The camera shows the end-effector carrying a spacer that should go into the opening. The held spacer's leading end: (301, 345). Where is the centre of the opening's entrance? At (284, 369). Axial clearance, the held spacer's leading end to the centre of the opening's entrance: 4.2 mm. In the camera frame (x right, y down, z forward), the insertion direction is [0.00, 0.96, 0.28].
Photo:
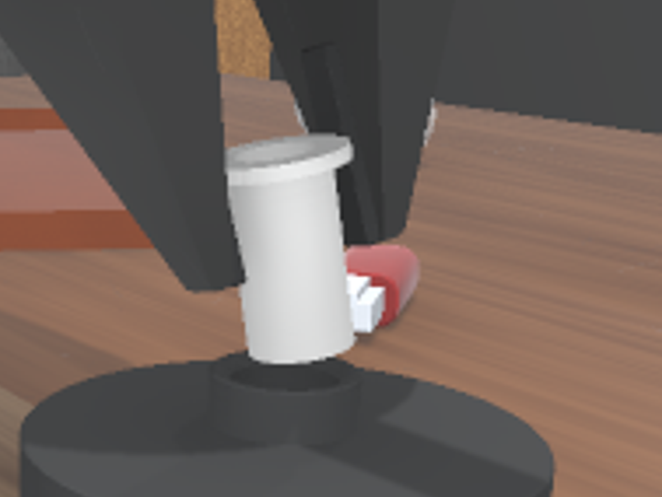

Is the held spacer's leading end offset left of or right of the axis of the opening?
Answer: Right
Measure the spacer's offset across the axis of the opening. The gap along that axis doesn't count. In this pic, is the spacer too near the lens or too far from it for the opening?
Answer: Too near
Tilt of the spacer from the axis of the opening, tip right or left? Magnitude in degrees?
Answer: 10 degrees right
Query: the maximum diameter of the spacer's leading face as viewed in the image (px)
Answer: 106
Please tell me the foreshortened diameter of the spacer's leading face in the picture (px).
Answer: 32
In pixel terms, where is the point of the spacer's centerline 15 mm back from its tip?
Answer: (287, 238)
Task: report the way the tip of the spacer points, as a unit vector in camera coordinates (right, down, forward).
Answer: [0.18, 0.94, 0.28]
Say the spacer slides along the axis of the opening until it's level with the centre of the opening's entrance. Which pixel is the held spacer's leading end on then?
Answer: (299, 375)
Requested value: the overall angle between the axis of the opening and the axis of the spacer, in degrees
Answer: 10
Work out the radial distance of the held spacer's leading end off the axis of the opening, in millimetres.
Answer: 3.4
